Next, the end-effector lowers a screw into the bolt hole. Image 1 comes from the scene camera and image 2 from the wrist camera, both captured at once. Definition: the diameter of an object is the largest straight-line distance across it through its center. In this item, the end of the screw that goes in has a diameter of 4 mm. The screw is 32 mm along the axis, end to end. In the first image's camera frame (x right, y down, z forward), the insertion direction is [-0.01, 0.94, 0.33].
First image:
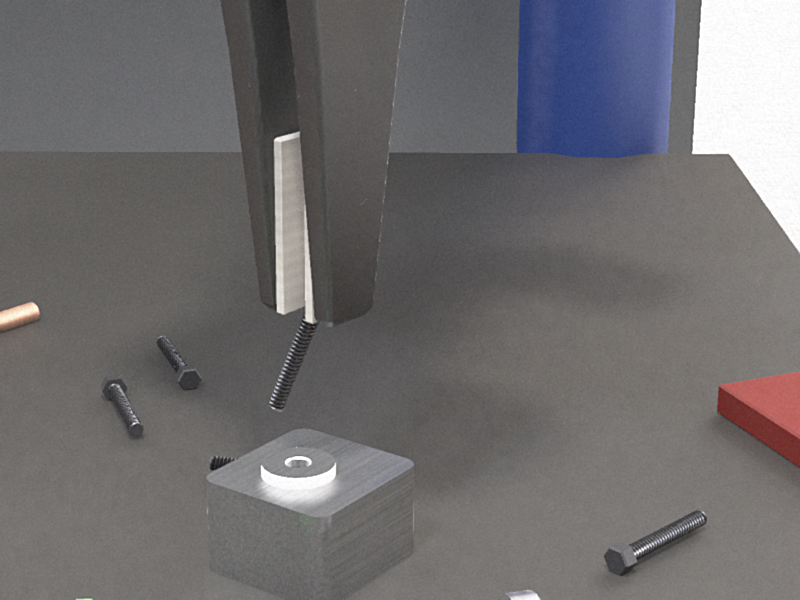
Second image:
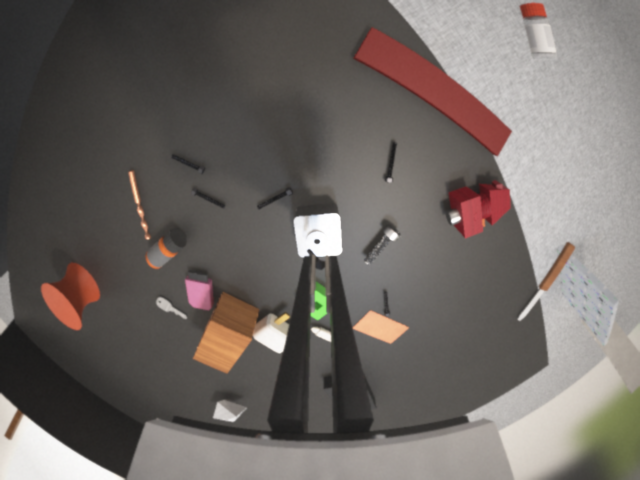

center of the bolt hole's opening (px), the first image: [298, 462]
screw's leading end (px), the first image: [275, 407]
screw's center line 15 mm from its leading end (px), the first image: [298, 349]
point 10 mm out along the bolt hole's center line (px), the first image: [297, 421]
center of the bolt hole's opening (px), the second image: [317, 241]
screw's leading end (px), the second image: [309, 250]
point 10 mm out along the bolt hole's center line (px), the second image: [316, 248]
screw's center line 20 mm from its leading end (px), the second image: [315, 259]
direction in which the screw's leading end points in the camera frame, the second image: [-0.27, -0.25, 0.93]
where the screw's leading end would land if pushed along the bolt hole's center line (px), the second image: [309, 242]
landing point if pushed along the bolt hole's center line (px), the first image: [276, 456]
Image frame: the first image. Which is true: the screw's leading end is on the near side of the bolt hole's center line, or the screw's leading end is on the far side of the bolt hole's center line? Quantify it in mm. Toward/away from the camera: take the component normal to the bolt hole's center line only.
3.4 mm to the far side
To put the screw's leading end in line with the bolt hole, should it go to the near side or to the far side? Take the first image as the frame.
near side
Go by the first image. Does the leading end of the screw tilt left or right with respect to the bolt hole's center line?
left
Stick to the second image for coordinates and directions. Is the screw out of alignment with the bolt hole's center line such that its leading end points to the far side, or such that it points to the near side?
far side
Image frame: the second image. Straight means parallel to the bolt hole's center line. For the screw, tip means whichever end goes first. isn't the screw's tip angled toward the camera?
no
